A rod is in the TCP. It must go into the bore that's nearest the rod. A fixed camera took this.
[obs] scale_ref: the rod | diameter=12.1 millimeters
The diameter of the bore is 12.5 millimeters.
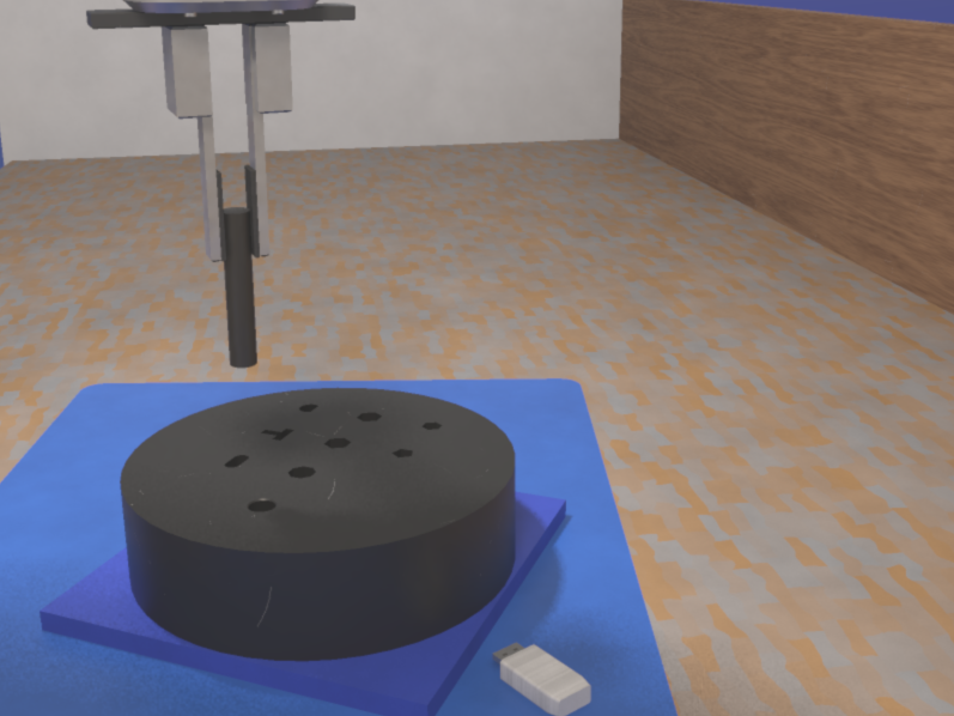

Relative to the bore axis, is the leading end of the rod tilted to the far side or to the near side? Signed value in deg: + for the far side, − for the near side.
2
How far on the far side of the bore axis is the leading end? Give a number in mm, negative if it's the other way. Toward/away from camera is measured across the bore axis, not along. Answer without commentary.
-0.6
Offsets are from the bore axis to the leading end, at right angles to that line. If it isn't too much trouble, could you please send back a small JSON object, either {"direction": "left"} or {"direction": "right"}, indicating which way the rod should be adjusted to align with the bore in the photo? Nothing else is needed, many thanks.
{"direction": "right"}
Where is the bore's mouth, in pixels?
(261, 505)
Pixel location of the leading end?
(243, 363)
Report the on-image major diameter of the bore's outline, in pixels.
27
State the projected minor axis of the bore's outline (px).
12
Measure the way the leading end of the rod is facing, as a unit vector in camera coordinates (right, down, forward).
[0.00, 0.95, 0.31]
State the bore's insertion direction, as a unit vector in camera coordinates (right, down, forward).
[0.02, 0.96, 0.27]
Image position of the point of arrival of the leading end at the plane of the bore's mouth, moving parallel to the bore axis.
(253, 506)
